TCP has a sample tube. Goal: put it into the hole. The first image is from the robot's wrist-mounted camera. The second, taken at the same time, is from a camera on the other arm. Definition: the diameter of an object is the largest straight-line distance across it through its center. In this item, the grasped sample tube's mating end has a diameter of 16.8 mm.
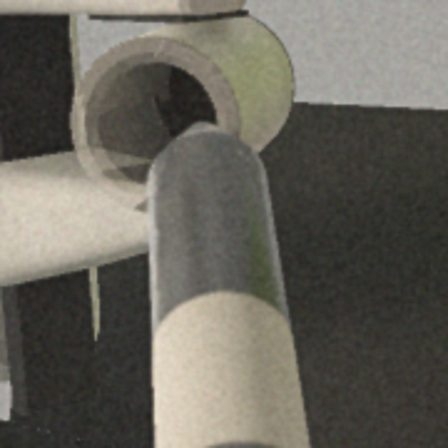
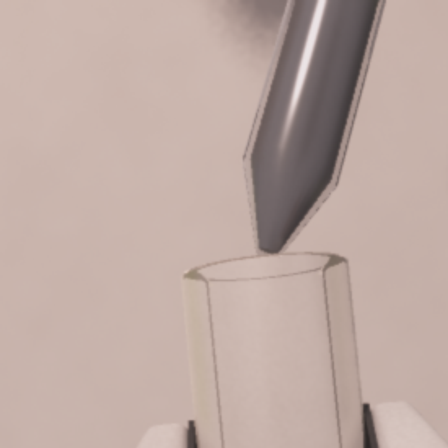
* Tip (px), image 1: [202, 134]
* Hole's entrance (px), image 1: [154, 127]
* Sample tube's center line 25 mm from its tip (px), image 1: [210, 223]
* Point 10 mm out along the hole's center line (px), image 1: [138, 137]
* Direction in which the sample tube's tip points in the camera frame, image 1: [-0.04, -0.64, 0.77]
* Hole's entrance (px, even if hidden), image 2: [264, 267]
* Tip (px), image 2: [267, 253]
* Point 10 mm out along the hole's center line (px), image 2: [258, 204]
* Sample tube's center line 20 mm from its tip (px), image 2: [297, 147]
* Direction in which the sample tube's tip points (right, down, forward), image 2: [-0.26, 0.94, -0.23]
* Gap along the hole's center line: 3.4 mm
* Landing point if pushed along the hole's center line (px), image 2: [269, 274]
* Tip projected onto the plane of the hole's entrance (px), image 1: [207, 131]
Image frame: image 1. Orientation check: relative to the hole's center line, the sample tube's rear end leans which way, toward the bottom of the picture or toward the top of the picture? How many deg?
19.0 degrees down
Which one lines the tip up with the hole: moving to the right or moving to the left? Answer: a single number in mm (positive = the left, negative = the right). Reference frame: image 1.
8.1
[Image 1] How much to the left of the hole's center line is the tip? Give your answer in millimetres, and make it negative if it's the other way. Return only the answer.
-8.1
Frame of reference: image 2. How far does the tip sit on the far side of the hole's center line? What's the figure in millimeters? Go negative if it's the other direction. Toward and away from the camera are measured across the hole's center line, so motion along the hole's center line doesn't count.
8.0
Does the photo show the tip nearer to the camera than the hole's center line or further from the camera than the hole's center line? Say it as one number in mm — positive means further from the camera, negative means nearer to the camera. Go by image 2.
8.0
